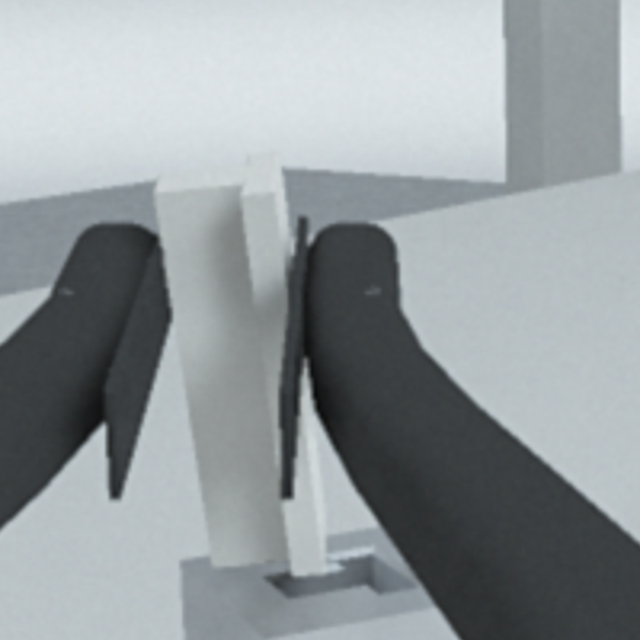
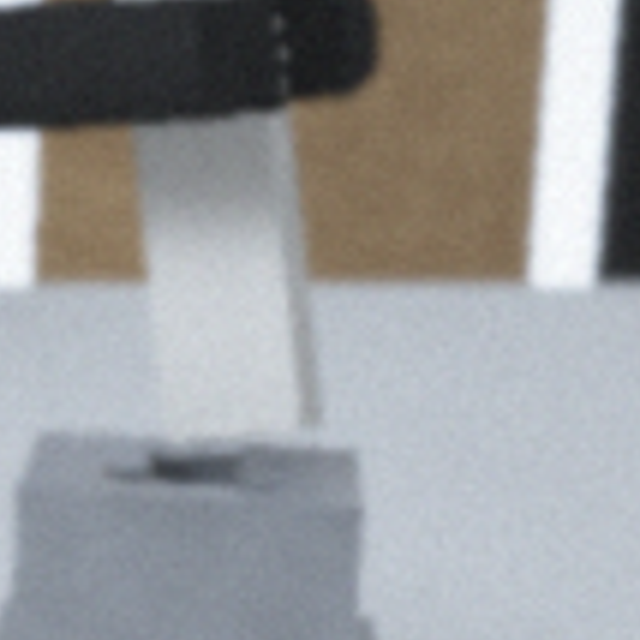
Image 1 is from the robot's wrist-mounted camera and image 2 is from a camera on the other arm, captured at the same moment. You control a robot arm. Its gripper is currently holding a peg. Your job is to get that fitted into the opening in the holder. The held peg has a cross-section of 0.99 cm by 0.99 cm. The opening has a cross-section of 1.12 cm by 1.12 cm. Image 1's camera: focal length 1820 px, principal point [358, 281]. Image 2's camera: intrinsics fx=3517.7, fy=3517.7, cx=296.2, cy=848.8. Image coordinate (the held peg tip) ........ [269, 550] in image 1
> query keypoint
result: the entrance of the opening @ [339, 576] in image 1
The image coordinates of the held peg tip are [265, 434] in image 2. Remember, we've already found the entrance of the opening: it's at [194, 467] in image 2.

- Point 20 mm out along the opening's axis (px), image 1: [331, 353]
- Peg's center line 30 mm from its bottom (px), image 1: [225, 238]
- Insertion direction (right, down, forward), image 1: [0.03, 0.98, 0.18]
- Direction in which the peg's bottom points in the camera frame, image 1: [0.10, 0.92, 0.38]
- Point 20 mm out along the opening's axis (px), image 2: [210, 165]
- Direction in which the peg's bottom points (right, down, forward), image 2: [0.11, 0.99, 0.13]
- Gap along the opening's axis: 1.7 mm
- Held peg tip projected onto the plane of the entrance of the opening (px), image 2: [263, 459]
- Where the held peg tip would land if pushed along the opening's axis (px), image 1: [270, 569]

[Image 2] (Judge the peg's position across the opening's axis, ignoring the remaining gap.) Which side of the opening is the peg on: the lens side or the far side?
the far side

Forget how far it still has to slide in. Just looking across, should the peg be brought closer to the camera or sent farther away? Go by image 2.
closer

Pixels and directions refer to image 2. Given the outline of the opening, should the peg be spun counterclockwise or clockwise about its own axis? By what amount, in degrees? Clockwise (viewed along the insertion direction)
Counterclockwise, 24°

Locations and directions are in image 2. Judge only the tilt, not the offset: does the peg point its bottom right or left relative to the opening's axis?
Right

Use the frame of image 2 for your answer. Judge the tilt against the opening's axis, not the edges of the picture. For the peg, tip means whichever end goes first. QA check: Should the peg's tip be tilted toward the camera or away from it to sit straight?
The tip should be tilted 9° away from the camera.

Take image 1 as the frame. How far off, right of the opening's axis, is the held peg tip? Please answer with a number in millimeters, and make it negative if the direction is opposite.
-6.1

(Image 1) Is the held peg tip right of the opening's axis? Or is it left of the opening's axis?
Left

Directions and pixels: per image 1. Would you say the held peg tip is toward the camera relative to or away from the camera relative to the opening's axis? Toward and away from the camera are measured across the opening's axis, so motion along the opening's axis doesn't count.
Away
